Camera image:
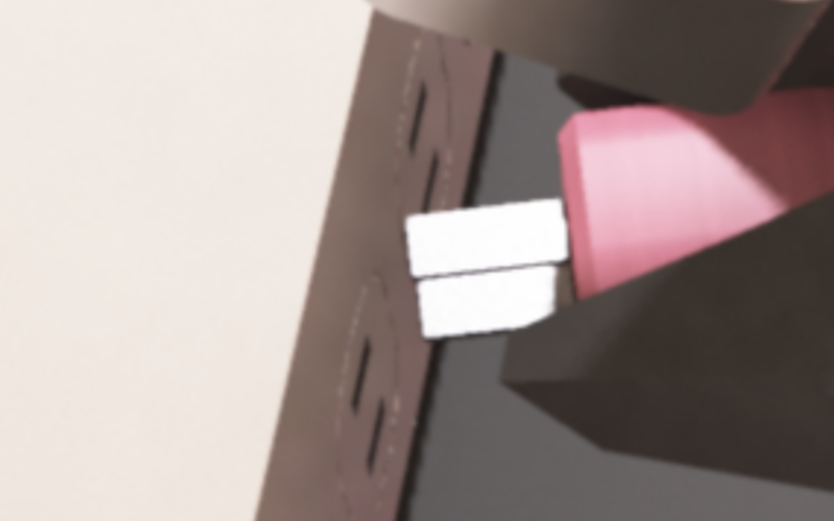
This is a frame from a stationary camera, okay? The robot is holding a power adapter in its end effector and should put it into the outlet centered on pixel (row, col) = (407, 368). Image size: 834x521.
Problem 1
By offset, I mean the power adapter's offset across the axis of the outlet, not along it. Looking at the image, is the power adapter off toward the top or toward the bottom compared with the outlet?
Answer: It's off toward the top of the image.
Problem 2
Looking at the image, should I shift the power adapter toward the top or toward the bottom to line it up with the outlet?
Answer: Shift it toward the bottom of the image.
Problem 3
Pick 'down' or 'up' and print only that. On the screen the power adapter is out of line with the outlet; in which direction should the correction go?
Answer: down
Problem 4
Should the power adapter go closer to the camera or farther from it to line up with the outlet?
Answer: Farther
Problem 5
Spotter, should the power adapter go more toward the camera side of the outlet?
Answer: No
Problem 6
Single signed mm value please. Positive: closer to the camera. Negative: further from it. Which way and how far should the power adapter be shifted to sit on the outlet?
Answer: -12
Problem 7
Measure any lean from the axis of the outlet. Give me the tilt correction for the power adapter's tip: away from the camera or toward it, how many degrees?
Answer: Away from the camera, 8.4°
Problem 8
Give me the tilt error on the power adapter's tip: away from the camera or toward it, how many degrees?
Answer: Toward the camera, 8.4°
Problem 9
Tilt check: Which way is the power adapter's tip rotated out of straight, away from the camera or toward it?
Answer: The tip is rotated 8.4° toward the camera.
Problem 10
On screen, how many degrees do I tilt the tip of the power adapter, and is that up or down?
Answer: 13.3°, up
